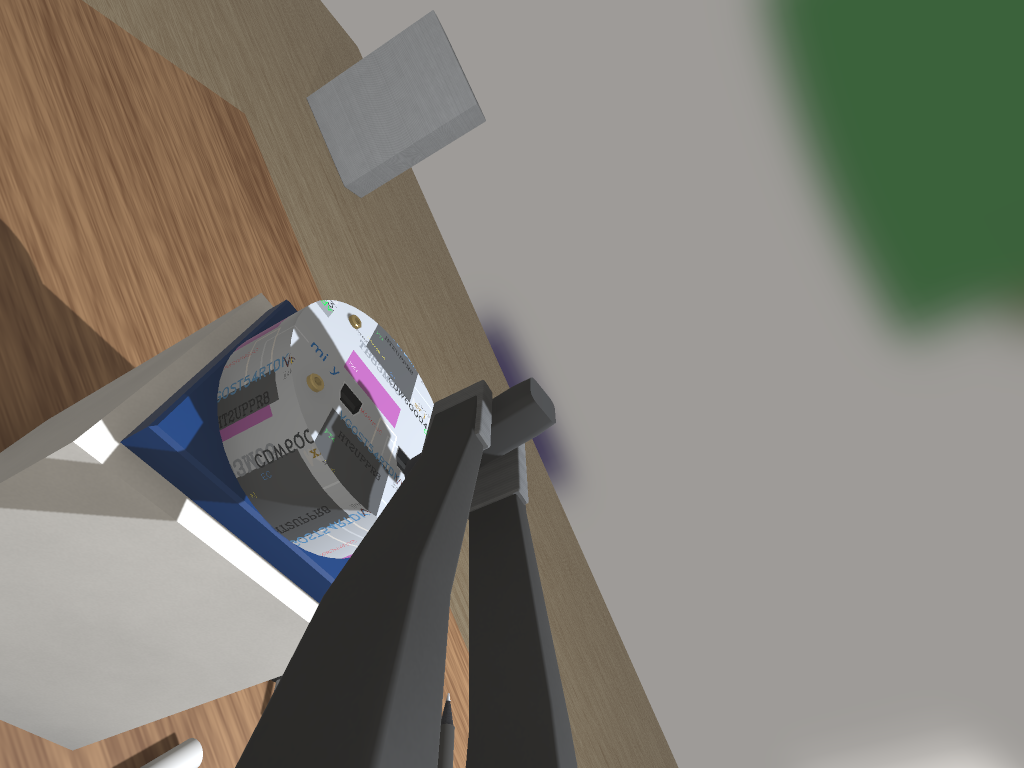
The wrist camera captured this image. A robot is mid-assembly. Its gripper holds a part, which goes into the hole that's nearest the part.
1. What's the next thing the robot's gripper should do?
Swing the part's back end 6 degrees down in the image and 7 degrees away from the camera, pivoting on its leading end. Roll it 2 degrees counterclockwise, as seen from its back end. Shift the part 5.0 mm up in the image and 7.5 mm away from the camera. Then slide it straight in.
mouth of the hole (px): (404, 463)
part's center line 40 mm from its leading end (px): (515, 416)
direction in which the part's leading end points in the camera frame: [-0.80, 0.50, 0.32]
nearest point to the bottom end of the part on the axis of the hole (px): (417, 458)
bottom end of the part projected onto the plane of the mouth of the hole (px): (399, 482)
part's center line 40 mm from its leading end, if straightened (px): (526, 426)
